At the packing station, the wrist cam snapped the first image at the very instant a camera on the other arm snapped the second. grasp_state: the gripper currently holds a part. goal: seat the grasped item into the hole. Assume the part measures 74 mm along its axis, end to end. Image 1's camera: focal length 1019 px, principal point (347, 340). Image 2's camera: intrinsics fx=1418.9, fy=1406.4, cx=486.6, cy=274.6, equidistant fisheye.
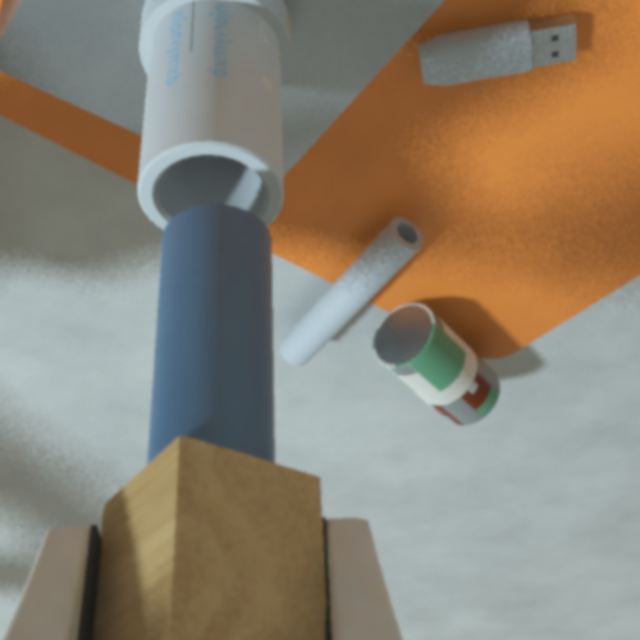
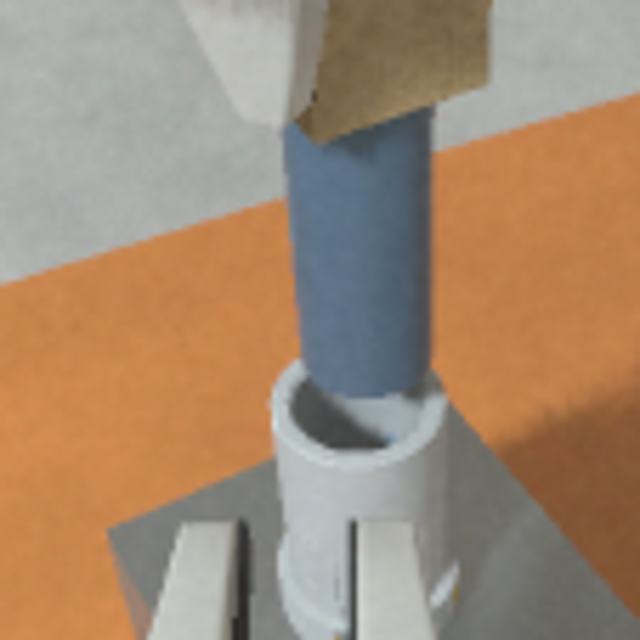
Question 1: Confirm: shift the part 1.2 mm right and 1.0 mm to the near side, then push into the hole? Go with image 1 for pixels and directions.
No. That move goes the wrong way. Move the part 1.2 mm left and 1.0 mm to the near side. Then push it straight in.
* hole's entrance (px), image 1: (211, 197)
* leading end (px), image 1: (217, 234)
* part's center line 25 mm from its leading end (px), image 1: (214, 363)
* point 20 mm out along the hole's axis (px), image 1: (208, 293)
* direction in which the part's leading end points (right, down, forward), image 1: [-0.06, -0.81, 0.59]
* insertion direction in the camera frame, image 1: [-0.06, -0.81, 0.59]
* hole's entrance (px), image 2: (358, 399)
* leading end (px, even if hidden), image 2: (367, 359)
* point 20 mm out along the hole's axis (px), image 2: (352, 289)
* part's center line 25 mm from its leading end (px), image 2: (361, 211)
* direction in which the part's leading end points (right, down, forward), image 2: [-0.03, 0.74, 0.67]
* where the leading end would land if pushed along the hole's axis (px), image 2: (369, 396)
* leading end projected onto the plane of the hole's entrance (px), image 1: (218, 201)
